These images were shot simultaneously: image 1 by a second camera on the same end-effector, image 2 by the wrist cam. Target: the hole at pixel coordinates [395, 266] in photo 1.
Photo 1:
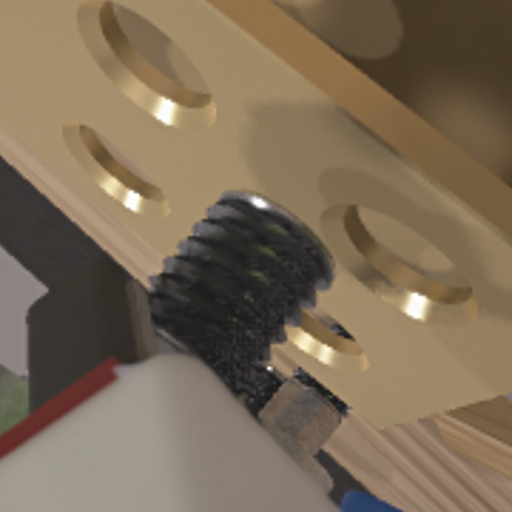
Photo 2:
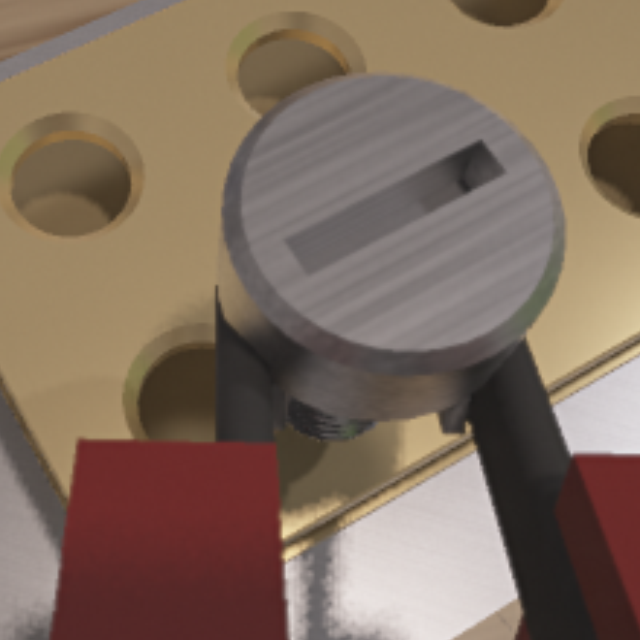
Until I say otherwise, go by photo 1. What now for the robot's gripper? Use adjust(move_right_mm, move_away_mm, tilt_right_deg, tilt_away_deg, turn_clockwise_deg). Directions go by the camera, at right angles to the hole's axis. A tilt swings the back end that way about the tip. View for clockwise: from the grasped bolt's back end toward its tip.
adjust(12.2, 9.1, 0, -1, 0)
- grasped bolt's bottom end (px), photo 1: (280, 234)
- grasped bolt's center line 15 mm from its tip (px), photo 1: (192, 338)
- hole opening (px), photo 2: (203, 398)
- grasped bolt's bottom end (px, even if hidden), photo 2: (329, 383)
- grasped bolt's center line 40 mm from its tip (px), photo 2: (387, 230)
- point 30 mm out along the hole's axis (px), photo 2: (214, 309)
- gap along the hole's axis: 8.7 mm
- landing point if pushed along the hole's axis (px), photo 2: (319, 405)
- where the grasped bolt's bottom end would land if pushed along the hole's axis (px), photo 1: (329, 175)
